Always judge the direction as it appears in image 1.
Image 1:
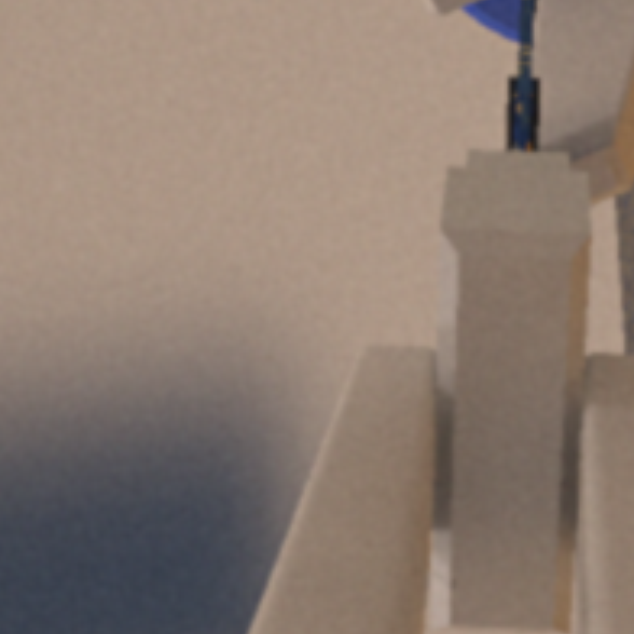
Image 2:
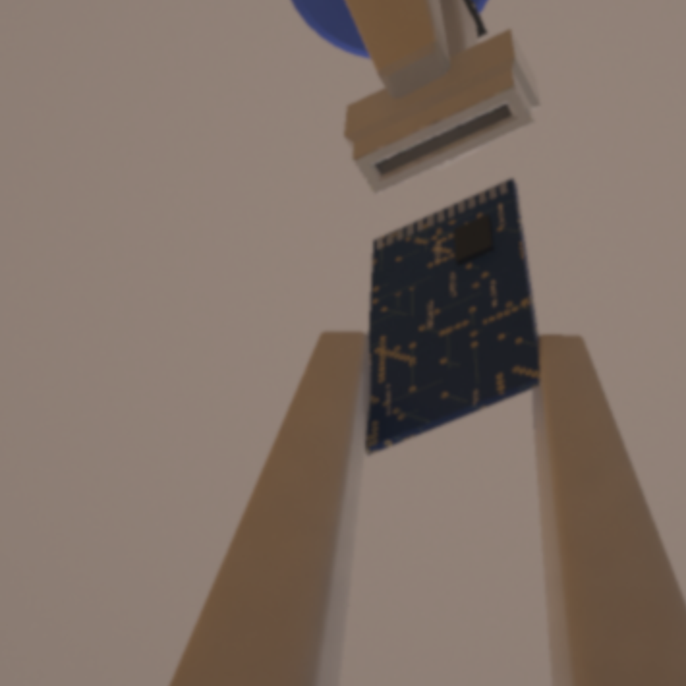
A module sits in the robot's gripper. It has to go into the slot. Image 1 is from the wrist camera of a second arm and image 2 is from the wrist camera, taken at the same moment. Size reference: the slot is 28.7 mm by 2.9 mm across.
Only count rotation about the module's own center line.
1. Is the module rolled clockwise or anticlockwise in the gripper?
Clockwise
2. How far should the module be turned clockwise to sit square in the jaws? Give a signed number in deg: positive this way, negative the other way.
-28
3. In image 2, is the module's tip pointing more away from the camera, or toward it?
Away
